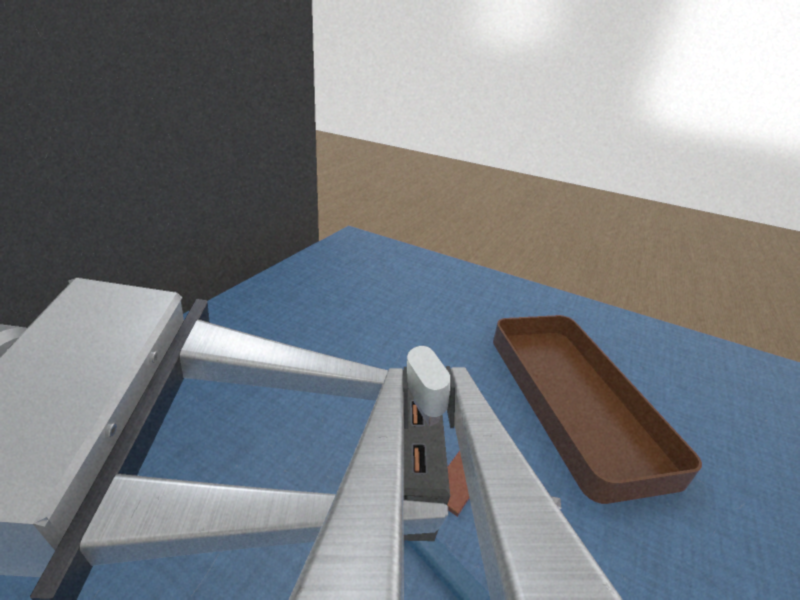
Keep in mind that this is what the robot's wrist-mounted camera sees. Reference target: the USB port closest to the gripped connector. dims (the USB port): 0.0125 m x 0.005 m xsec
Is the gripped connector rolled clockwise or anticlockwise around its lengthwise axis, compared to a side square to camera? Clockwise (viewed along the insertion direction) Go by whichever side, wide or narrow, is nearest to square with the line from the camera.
anticlockwise

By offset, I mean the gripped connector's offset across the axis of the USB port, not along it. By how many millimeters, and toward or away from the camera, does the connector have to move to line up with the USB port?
3.9 mm toward the camera.

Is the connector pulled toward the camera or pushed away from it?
pushed

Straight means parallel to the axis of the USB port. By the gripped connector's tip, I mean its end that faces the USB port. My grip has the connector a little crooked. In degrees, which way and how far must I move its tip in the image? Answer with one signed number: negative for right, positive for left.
5°

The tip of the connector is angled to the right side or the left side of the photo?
It is angled to the right side.

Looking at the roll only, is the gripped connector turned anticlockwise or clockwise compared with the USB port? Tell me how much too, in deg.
anticlockwise, 28 degrees

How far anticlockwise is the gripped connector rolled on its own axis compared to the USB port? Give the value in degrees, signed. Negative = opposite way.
+28

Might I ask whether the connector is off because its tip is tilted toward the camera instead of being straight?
No

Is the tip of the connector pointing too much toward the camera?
No

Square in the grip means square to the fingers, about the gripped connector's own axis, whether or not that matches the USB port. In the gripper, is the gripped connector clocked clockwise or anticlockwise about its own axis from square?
anticlockwise
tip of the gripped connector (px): x=426, y=411
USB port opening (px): x=419, y=458
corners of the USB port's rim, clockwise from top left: x=412, y=444, x=424, y=444, x=426, y=473, x=413, y=472
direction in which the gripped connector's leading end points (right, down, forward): [0.02, 0.69, 0.72]
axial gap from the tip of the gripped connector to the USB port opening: 27.2 mm
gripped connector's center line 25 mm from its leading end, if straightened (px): x=435, y=368
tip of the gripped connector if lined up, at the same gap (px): x=427, y=420
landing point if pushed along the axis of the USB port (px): x=418, y=449
